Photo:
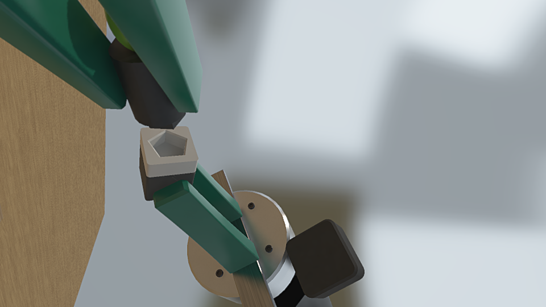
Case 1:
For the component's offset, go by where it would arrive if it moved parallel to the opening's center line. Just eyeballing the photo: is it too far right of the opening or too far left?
It's too far left.
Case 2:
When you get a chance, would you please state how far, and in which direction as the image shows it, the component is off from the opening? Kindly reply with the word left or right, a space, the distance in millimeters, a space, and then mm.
left 2 mm
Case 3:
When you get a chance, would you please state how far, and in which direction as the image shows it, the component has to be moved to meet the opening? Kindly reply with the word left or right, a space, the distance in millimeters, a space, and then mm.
right 2 mm
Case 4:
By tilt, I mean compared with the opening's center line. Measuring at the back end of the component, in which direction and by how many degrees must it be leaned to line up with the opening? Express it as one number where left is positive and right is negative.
-16°
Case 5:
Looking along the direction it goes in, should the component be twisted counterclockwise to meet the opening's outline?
Yes.
